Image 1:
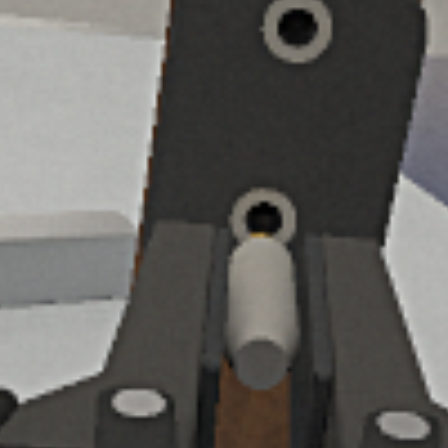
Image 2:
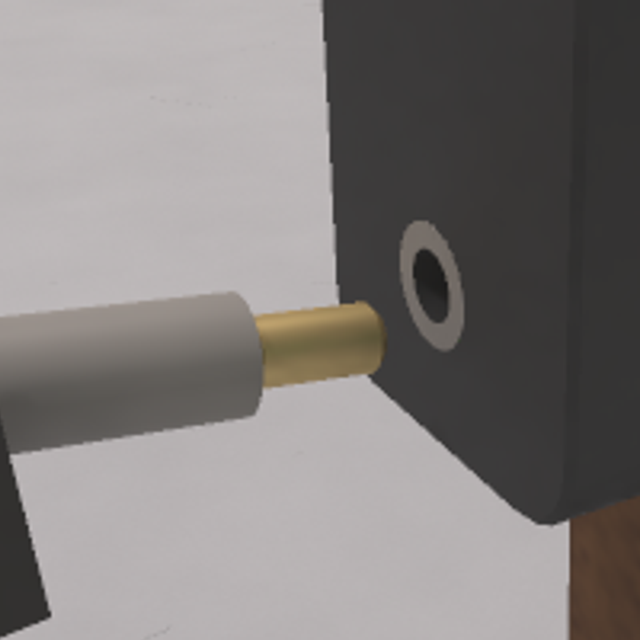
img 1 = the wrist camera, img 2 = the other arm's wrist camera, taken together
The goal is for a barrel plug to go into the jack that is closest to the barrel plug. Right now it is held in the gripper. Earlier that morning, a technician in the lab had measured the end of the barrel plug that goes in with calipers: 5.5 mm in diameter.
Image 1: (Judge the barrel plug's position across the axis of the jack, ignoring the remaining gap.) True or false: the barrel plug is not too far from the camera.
False

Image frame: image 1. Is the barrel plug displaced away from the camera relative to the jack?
Yes

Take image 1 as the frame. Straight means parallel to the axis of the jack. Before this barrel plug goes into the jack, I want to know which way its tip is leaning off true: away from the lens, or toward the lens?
Away from the lens
